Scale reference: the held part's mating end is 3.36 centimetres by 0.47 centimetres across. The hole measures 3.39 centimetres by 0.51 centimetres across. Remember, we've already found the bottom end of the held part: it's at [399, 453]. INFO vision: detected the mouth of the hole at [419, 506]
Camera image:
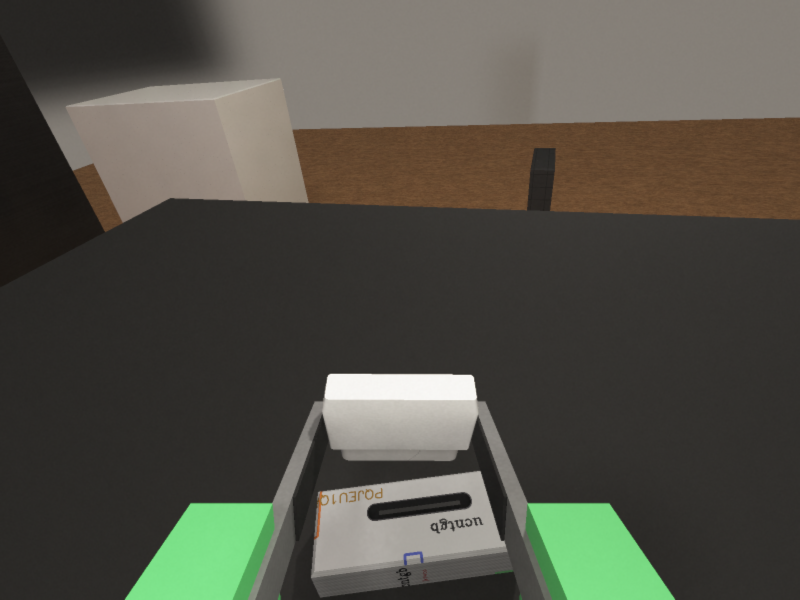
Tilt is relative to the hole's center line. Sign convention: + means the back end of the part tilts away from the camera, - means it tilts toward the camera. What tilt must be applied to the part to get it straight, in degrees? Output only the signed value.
+11
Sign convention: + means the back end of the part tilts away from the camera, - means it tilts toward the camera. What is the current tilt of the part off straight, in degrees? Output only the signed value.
-11
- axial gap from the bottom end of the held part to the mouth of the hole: 27.7 mm
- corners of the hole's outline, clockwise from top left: [368, 505], [468, 492], [471, 507], [369, 520]
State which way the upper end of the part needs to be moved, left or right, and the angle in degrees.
Left, 5 degrees
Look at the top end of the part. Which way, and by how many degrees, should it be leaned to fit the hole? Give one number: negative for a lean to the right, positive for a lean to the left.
+5°
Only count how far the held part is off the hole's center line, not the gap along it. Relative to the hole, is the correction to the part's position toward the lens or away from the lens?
Toward the lens
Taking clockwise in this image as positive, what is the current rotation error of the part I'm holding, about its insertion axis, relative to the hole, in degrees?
+5°
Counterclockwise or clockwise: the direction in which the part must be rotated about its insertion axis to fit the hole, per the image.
counterclockwise
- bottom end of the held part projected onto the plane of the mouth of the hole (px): [406, 504]
